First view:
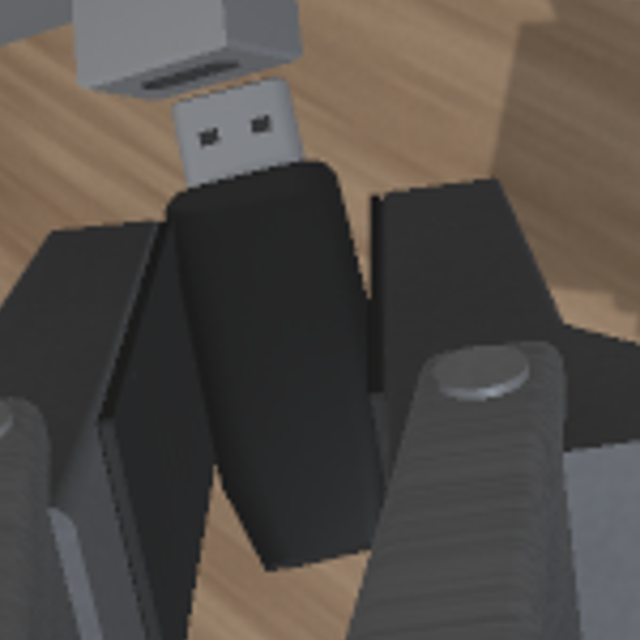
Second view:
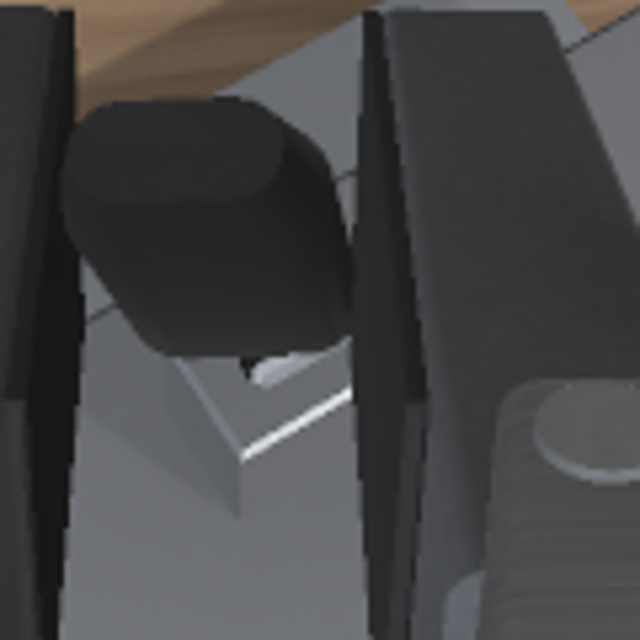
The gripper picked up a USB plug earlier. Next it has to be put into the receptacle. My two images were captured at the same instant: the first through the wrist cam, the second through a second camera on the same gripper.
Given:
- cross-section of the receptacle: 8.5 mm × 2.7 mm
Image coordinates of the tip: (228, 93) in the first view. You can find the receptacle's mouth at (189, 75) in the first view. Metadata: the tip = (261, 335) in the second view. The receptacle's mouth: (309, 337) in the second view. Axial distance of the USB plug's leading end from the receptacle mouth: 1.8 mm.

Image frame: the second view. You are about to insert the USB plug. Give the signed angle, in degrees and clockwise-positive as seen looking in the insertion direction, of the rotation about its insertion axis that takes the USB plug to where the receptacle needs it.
-32°
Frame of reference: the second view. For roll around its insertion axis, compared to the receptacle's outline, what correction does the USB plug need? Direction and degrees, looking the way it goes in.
Counterclockwise 32°
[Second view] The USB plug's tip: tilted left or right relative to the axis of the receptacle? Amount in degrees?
Right, 7°
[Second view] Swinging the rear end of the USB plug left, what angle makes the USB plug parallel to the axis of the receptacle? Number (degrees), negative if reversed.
-7
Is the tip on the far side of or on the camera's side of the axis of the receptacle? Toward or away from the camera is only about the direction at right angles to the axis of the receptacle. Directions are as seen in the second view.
Camera's side
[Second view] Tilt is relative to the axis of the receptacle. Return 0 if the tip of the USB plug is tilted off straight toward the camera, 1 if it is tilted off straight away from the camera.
1
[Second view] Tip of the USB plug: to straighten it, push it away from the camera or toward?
Toward
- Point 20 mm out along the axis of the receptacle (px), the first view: (216, 360)
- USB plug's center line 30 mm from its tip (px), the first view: (324, 516)
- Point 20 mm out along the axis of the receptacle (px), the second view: (327, 174)
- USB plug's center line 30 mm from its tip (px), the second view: (183, 168)
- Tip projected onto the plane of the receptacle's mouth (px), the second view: (260, 347)
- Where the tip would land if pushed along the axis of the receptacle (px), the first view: (226, 68)
